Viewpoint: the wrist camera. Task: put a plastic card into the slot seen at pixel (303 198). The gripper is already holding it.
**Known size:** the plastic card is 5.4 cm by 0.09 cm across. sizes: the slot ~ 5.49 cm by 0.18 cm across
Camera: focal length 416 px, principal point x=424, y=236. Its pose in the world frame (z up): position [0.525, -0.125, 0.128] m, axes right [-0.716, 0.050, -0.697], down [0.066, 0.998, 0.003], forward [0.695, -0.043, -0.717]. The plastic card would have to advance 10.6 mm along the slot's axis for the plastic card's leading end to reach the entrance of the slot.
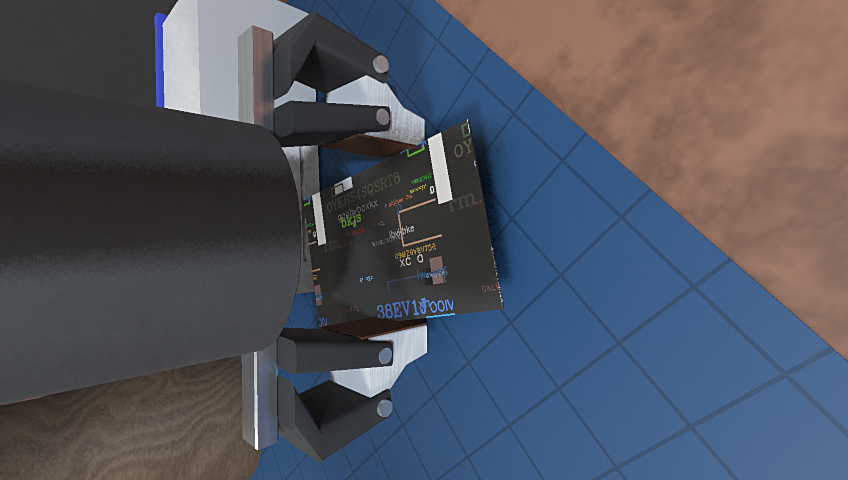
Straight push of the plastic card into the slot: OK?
Not yet. Swing the plastic card's tail end 8° down in the image and 4° closer to the camera, pivoting on its leading end. Shift the plastic card 27.7 mm up in the image and 7.0 mm farther from the camera. Then slide it straight in.

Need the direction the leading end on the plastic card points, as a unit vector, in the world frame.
[0.99, 0.14, 0.05]

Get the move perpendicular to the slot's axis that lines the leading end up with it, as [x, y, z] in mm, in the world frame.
[0.0, -28.4, -3.0]

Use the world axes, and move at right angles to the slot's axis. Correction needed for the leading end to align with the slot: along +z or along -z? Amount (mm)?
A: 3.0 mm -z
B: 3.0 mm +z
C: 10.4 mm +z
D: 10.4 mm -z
A

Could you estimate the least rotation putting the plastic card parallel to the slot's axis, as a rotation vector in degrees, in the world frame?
[0, 3, -8]

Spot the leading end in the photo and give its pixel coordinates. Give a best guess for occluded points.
x=312, y=263

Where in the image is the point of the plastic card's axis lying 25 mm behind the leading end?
x=349, y=252

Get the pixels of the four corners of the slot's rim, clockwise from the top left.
x=298, y=137, x=302, y=138, x=307, y=260, x=303, y=260

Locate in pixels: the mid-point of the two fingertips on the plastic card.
x=404, y=236

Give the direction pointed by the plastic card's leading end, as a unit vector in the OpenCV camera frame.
[-0.73, 0.21, 0.65]

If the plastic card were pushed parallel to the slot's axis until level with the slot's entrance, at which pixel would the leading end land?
x=299, y=264
